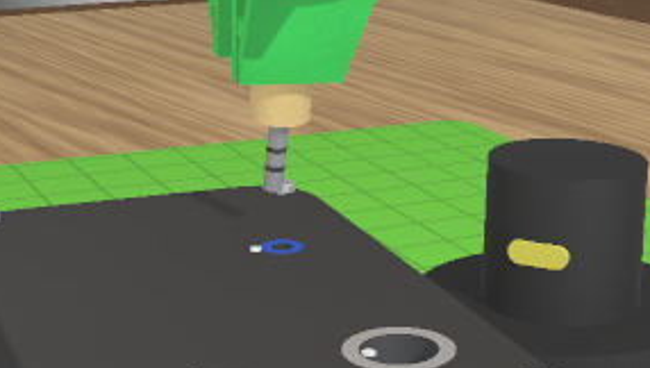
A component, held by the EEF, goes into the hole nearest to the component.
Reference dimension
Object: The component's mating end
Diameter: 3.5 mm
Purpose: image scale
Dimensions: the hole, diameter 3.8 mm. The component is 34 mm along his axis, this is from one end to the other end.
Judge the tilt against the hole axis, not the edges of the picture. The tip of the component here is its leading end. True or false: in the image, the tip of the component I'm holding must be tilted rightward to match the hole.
True

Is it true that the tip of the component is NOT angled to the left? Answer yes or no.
no

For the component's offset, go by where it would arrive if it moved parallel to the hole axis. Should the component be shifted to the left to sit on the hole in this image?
No

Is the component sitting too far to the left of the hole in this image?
Yes

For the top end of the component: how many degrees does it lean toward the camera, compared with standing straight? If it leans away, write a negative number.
+7°

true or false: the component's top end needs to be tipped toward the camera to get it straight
false

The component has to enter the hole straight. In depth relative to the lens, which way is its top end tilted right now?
Toward the lens

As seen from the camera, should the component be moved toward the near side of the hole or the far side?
near
